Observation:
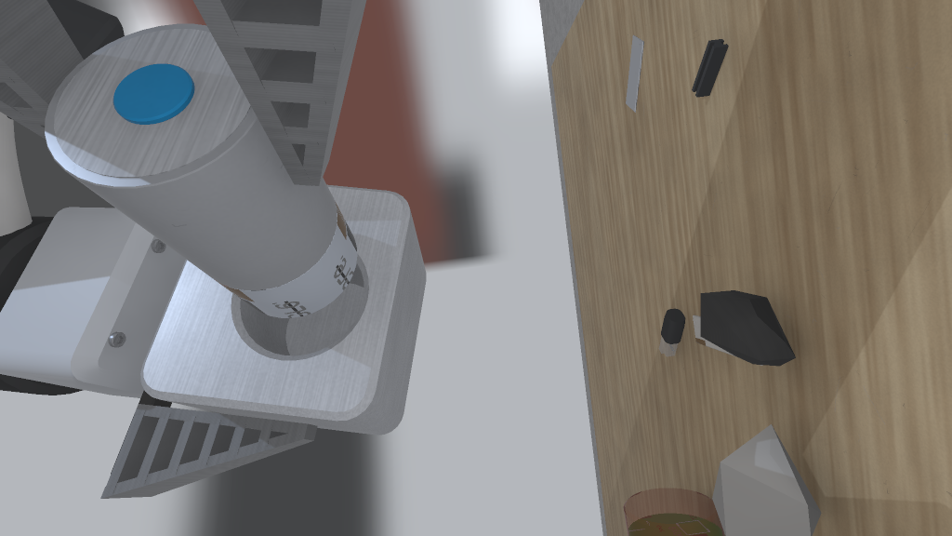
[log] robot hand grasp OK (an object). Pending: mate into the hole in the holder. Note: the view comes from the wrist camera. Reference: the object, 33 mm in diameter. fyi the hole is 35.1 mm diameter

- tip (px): (297, 260)
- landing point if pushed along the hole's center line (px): (306, 271)
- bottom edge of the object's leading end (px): (286, 318)
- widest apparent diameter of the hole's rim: 131 px
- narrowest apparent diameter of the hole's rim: 110 px
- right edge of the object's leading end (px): (357, 260)
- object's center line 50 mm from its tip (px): (196, 142)
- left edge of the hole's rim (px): (238, 292)
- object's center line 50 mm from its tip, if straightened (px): (196, 142)
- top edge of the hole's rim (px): (309, 237)
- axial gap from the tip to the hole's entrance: 7.3 mm
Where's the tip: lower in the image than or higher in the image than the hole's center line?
higher
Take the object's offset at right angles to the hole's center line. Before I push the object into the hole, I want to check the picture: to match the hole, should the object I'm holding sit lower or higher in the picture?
lower
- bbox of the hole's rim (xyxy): [237, 237, 362, 354]
